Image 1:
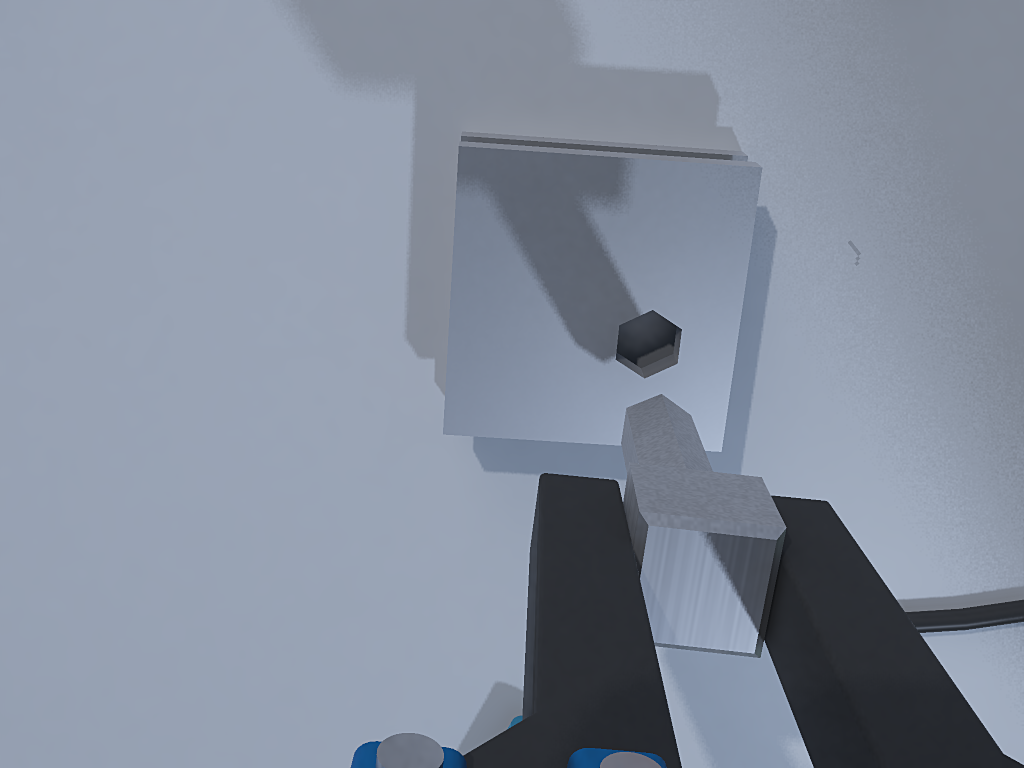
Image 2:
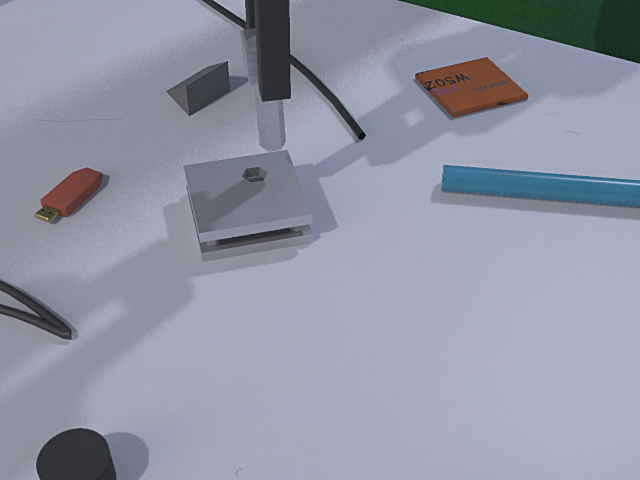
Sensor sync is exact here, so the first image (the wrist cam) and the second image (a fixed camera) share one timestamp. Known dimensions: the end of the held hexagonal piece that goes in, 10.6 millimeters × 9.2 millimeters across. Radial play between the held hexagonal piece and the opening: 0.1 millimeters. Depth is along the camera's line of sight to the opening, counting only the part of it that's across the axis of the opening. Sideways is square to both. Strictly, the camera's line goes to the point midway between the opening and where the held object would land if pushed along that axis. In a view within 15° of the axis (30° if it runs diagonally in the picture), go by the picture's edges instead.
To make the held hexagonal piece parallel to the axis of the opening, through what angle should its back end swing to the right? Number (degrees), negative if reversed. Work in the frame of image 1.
1
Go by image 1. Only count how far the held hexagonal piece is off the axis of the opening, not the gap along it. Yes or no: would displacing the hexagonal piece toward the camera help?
Yes
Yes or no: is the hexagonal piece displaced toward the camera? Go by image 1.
No
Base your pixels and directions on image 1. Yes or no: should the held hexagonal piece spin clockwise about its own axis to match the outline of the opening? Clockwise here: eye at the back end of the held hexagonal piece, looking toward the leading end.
No
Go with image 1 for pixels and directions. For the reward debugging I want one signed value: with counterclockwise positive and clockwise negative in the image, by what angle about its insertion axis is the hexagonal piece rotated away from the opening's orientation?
-2°
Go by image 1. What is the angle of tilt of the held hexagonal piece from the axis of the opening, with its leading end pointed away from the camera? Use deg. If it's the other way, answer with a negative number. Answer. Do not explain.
3
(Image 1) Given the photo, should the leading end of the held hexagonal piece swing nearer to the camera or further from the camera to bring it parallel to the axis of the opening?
Nearer
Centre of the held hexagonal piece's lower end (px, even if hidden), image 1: [655, 427]
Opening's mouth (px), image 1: [648, 344]
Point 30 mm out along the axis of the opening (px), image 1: [676, 418]
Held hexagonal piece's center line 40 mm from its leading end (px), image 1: [690, 549]
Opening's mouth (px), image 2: [254, 174]
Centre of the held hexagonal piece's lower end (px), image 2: [273, 144]
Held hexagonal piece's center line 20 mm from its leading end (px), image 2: [269, 104]
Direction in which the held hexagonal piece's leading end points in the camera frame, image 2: [0.04, 0.71, 0.70]
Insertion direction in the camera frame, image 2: [0.00, 0.74, 0.67]
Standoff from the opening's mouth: 13.2 mm
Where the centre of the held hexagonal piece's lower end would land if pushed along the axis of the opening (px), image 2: [274, 171]
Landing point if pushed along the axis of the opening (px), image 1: [644, 394]
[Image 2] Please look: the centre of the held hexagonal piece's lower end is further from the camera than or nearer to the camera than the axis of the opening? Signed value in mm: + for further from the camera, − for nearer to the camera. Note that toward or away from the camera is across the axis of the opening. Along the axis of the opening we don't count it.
1.7
